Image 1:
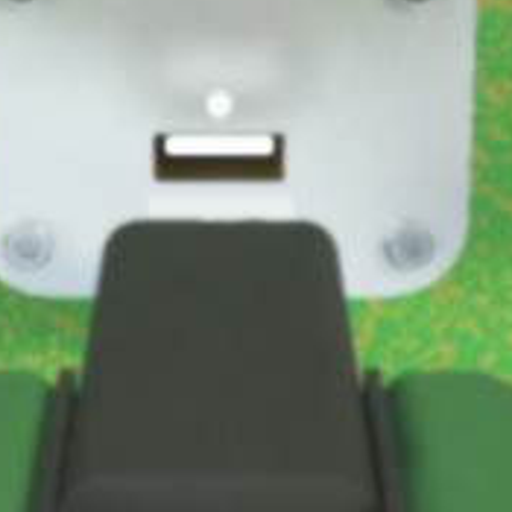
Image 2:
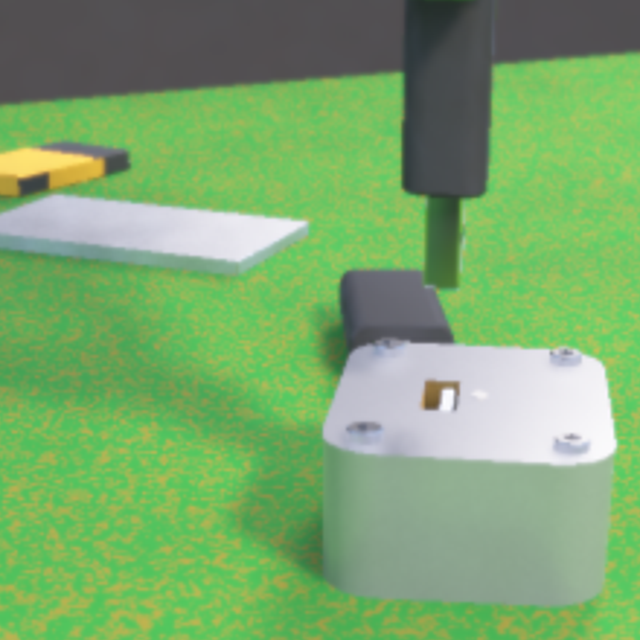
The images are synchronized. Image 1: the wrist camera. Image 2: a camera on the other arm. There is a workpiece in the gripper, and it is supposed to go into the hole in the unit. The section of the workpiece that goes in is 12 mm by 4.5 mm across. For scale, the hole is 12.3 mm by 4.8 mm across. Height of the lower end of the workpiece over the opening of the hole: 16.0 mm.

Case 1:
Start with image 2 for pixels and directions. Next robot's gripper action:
It's lined up and straight, so push it straight in.
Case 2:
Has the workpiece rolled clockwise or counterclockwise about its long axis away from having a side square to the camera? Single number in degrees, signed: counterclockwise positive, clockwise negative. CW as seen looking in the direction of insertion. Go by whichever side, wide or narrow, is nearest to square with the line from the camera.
-3
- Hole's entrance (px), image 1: [219, 157]
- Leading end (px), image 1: [220, 222]
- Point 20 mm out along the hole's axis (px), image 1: [219, 239]
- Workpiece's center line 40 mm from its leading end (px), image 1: [219, 460]
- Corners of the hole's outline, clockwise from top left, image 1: [152, 132], [285, 132], [285, 182], [152, 182]
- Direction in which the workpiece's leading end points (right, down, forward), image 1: [0.00, -0.23, 0.97]
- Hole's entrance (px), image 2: [440, 395]
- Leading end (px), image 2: [443, 277]
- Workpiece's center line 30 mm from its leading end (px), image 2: [450, 34]
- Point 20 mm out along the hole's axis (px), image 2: [445, 247]
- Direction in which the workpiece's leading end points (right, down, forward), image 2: [-0.06, 0.91, 0.41]
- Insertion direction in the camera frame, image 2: [-0.06, 0.91, 0.41]
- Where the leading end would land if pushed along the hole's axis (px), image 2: [440, 395]
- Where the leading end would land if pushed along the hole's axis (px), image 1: [220, 158]
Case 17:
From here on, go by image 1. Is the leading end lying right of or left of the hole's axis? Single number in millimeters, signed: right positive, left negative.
0.1
